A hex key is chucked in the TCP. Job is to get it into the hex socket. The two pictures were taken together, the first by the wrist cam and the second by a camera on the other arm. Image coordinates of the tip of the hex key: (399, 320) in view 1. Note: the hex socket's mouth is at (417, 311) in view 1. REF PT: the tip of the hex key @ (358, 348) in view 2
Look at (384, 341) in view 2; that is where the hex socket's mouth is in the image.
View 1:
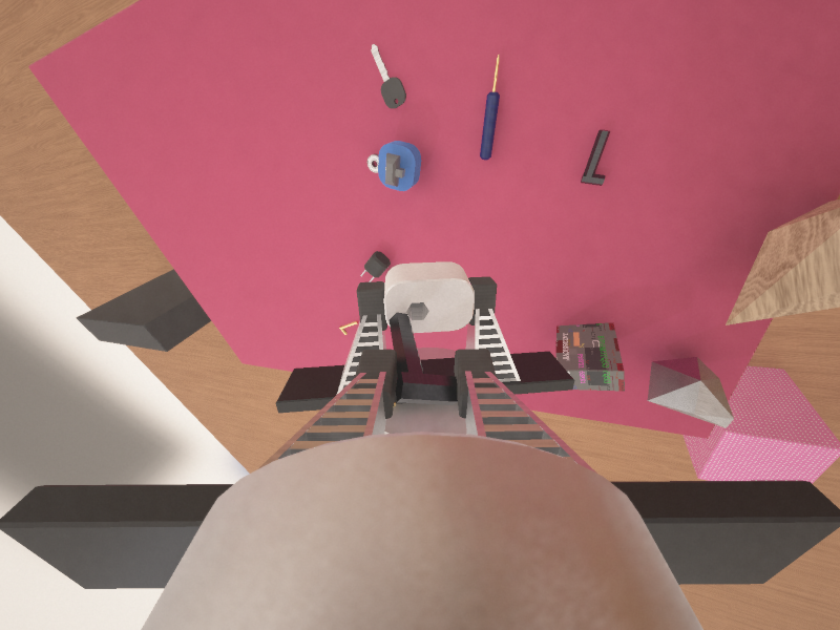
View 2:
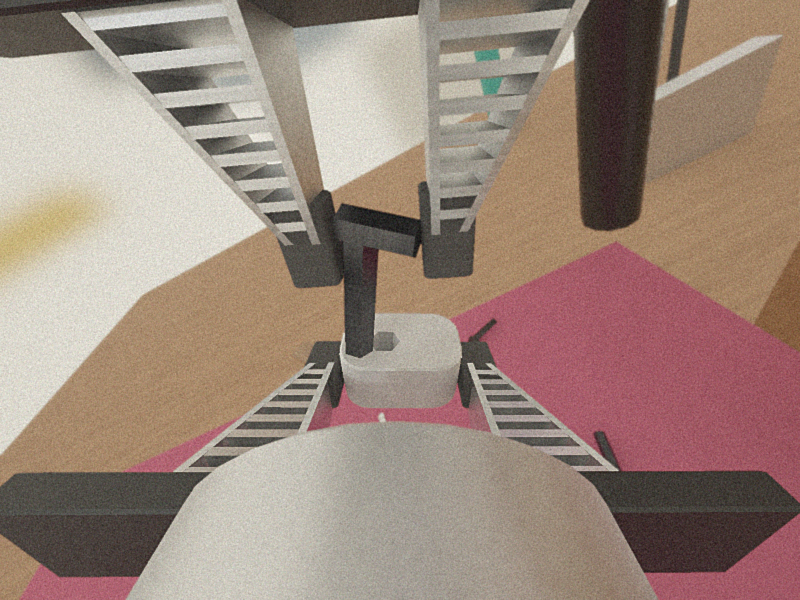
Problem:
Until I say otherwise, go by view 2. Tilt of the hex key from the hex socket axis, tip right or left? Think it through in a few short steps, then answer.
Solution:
Tip at (358, 348)
30 mm back along its center line: (360, 245)
If it were straight, that would be at (346, 244)
The difference has a component of 14.2 px right
At about 4.95 px/mm, that's 14.2 / 4.95 = 2.9 mm
Its tail end leans asin(2.9 / 30) = 6° that way, so its tip points left
Final answer: Left

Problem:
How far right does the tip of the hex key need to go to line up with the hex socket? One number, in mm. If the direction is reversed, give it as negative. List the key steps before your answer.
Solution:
Tip at (358, 348), hex socket at (384, 341)
Gap along the axis ≈ 0.5 mm
Pushed straight in, it lands at (358, 349)
Its miss has a component of 26.5 px left
Scale that way ≈ 3.75 px/mm
Offset = 26.5 / 3.75 = 7.1 mm
Final answer: 7.1

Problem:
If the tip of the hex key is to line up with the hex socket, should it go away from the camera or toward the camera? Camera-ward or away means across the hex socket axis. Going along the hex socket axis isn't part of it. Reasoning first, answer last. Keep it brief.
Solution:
View 2: tip at (358, 348), hex socket at (384, 341)
View 1: tip at (399, 320), hex socket at (417, 311)
Let g be the gap along the axis, d the offset away from view 2's camera, and s the offset to the right in view 2
s ≈ -7.1 mm
In view 2 it looks -1.4 mm out along the axis: 0.71 g + 0.7 d + 0.04 s = -1.4
In view 1 it looks 2.4 mm out along the axis: 0.52 g - 0.85 d - 0.06 s = 2.4
Solving: g = 0.4 mm, d = -2.0 mm
Final answer: Away

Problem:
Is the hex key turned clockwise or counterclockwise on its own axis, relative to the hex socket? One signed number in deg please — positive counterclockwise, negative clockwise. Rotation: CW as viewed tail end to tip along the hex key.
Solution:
-16

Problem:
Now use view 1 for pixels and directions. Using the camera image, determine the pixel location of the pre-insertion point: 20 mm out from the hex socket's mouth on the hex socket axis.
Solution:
(422, 345)

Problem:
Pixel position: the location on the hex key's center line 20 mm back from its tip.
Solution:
(407, 355)

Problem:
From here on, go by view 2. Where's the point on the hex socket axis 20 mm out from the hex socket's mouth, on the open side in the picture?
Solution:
(381, 279)

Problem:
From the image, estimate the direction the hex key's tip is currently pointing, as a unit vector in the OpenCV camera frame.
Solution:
[-0.11, 0.82, 0.56]

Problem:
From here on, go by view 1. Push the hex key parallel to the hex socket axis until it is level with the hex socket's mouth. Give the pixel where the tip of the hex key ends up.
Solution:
(399, 319)

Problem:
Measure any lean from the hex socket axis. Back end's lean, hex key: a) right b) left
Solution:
a

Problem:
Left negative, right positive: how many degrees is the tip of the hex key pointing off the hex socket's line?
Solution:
-6°

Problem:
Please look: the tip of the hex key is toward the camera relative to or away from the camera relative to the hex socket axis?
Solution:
Away
